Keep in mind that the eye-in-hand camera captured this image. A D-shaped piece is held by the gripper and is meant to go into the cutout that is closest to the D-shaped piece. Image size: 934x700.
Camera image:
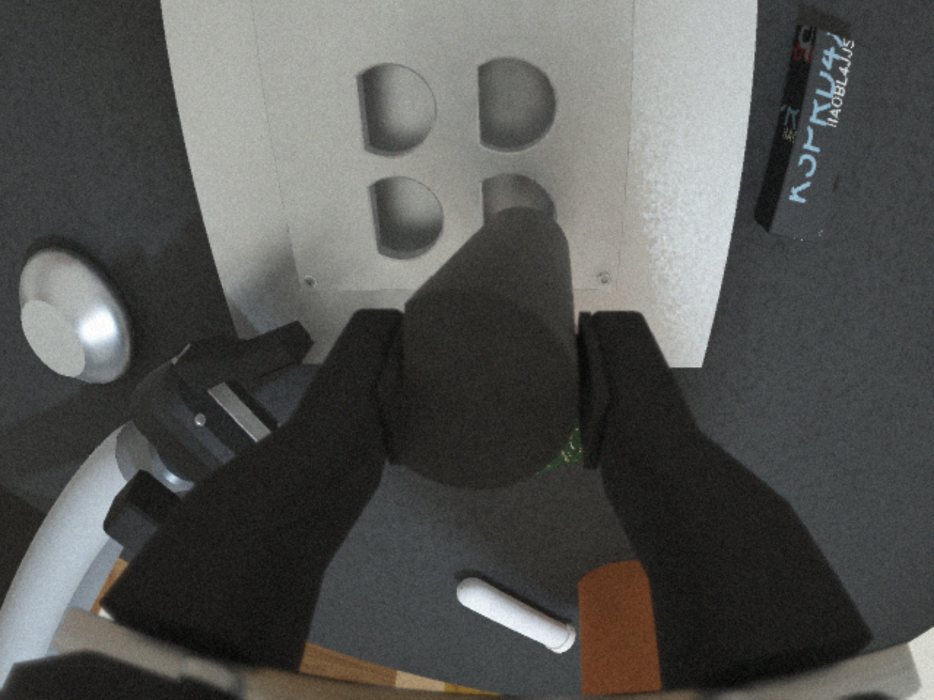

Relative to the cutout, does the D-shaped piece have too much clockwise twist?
Yes.
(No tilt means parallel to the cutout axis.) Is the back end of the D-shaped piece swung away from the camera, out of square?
No
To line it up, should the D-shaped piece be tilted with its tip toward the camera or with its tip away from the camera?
Tilt it 14° with its tip toward the camera.
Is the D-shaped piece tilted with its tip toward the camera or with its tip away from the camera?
It's tilted 14° with its tip away from the camera.
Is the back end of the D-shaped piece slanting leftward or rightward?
It slants leftward.
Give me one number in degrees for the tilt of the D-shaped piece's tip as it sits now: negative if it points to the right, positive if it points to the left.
-5°
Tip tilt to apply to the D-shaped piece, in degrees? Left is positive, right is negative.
+5°
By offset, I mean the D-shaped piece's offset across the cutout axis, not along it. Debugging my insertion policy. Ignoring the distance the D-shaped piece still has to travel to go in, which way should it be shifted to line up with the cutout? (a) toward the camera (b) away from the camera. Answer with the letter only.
a
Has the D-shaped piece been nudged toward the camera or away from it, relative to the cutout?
Away from it
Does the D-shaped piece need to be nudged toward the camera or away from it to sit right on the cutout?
Toward it
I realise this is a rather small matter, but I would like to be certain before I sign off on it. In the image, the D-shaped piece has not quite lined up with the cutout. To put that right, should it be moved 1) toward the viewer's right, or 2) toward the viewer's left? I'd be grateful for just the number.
2
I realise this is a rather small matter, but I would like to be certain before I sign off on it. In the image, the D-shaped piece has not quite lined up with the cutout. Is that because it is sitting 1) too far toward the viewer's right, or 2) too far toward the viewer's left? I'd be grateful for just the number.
1
